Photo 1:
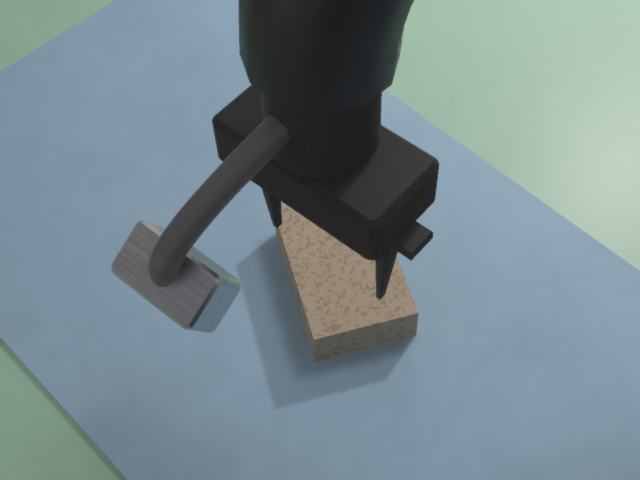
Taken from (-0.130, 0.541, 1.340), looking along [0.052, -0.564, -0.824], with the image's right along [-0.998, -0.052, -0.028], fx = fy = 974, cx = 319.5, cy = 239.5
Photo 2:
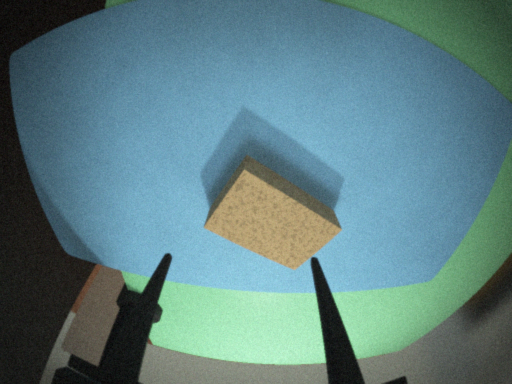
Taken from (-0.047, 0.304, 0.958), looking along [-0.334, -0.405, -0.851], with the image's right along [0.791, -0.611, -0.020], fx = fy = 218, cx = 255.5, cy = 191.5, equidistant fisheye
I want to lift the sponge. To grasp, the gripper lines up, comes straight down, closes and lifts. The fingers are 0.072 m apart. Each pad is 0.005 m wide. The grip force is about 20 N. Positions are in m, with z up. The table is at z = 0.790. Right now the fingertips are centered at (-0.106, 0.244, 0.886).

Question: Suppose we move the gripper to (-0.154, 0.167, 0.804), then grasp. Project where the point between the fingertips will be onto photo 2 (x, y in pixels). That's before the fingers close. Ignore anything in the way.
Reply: (258, 256)

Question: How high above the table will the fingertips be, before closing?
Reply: 0.014 m

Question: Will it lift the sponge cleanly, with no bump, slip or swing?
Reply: No

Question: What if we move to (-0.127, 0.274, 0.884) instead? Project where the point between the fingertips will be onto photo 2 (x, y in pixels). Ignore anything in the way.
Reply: (169, 239)

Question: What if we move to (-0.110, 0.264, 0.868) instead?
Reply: (212, 215)

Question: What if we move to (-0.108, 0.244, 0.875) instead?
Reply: (238, 245)

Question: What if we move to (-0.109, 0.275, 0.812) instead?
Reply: (218, 158)
